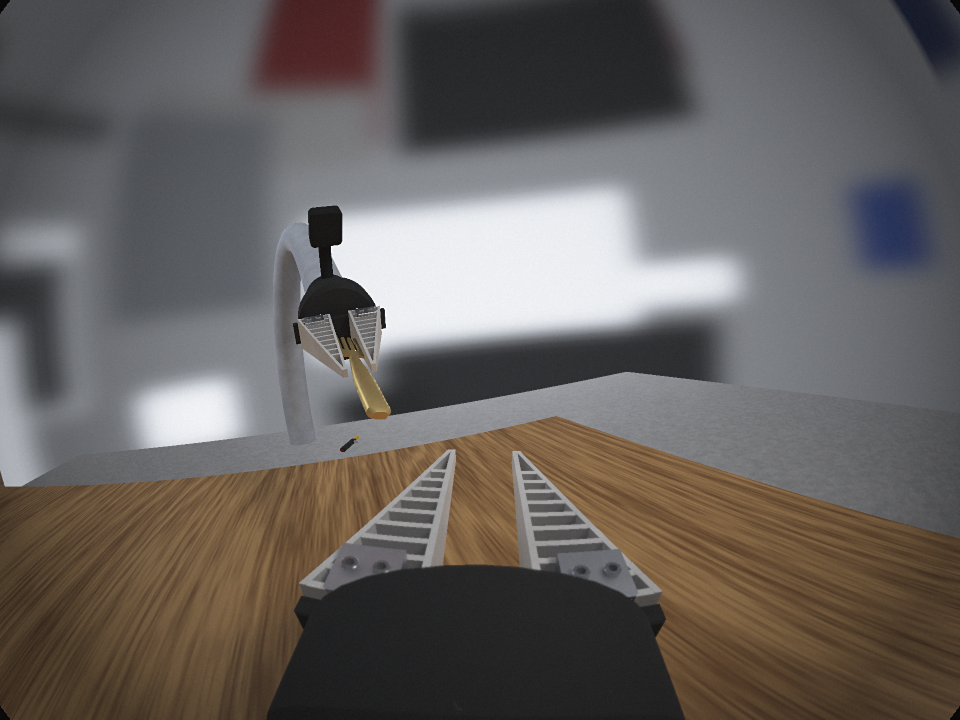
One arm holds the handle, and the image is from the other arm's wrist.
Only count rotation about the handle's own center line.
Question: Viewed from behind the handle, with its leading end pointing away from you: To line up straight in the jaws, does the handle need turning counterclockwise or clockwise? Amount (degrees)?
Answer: Clockwise, 17°
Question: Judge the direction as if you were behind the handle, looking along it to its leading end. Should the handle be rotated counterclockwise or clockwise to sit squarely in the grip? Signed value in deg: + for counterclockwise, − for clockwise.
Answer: -17
